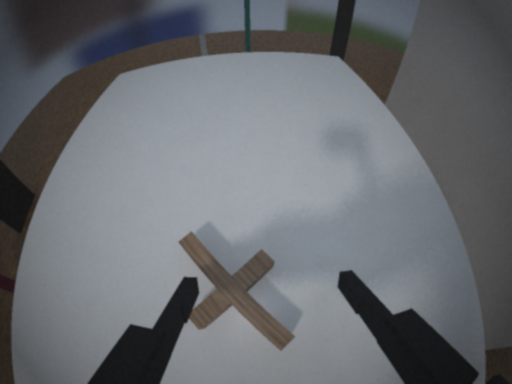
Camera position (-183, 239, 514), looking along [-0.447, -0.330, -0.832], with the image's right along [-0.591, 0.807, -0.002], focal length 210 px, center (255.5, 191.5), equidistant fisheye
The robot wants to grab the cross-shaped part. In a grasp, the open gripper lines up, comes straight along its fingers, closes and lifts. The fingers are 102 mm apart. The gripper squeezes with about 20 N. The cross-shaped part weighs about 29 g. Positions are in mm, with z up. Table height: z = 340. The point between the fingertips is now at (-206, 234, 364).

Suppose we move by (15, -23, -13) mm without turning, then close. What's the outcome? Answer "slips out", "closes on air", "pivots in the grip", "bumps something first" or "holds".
holds

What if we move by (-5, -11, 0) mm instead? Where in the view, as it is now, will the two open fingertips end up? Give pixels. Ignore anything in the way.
(192, 270) and (329, 266)

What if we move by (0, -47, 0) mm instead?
(157, 246) and (286, 247)

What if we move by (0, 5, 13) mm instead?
(199, 287) and (351, 279)

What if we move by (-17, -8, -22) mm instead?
(211, 267) and (330, 262)

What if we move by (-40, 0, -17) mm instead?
(234, 251) and (350, 245)
